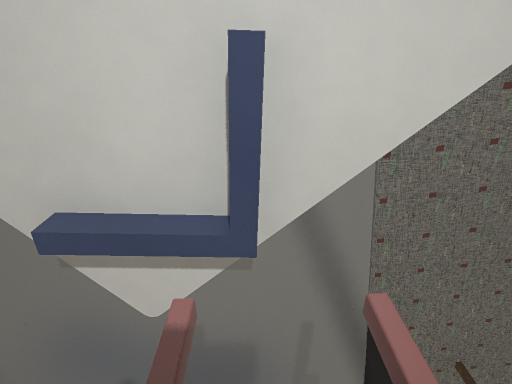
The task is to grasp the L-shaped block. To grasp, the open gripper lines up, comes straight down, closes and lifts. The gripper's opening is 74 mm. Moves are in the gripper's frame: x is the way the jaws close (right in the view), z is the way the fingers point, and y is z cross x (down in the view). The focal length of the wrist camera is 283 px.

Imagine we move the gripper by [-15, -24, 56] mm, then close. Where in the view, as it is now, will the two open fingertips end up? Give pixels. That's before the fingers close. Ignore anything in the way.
[182, 201] and [309, 198]

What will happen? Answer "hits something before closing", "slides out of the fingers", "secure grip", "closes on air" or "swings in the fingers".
closes on air

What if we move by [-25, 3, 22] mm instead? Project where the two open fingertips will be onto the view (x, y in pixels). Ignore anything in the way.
[154, 278] and [298, 275]

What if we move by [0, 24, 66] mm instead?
[216, 256] and [324, 253]

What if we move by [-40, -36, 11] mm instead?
[95, 227] and [272, 223]

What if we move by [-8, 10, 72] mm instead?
[203, 233] and [312, 231]

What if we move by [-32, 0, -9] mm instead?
[113, 328] and [293, 323]

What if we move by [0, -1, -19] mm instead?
[185, 347] and [381, 342]

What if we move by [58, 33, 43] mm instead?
[306, 289] and [424, 286]

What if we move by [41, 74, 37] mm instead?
[279, 341] and [389, 338]
